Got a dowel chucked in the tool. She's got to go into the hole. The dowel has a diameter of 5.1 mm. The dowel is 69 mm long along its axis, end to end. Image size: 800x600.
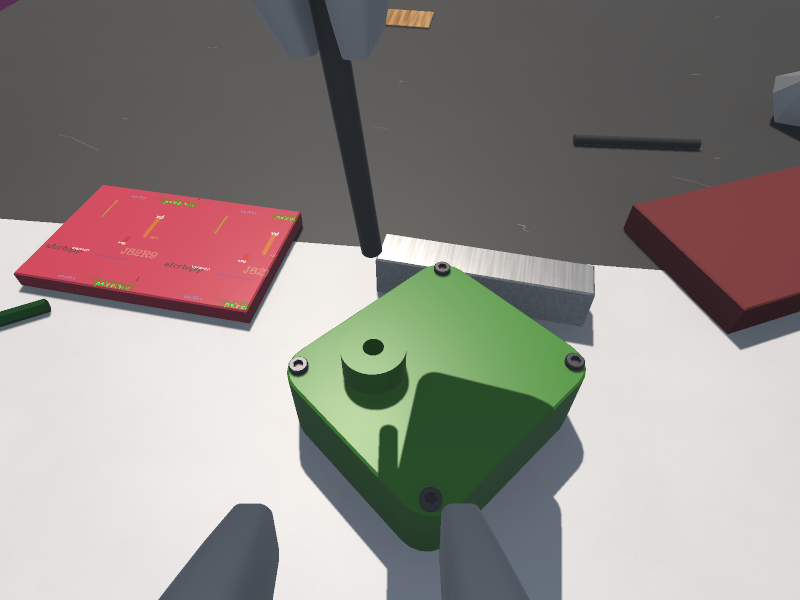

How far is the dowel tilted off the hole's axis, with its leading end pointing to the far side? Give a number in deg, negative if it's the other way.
5

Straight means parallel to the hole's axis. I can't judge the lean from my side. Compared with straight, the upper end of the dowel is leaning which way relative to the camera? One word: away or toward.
toward

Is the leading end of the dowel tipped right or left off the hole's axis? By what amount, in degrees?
right, 6 deg

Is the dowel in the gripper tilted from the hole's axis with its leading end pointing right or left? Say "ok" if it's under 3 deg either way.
right

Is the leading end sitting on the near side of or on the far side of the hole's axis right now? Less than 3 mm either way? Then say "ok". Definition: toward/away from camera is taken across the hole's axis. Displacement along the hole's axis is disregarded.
ok

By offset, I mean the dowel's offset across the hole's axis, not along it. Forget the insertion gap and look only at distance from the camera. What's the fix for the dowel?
Move it toward the camera.

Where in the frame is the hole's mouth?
(373, 347)

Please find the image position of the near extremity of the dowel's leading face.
(372, 257)

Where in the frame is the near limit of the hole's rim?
(373, 355)

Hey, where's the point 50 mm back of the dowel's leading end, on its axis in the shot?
(333, 45)

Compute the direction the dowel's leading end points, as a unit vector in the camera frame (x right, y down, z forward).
[0.08, 0.60, 0.80]

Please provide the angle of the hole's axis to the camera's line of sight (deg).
38 deg

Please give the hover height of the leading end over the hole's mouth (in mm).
35 mm

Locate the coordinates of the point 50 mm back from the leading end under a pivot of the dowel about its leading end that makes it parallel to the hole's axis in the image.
(362, 31)

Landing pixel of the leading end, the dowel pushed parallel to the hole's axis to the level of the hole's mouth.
(375, 340)

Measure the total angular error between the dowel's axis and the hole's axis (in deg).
8 deg
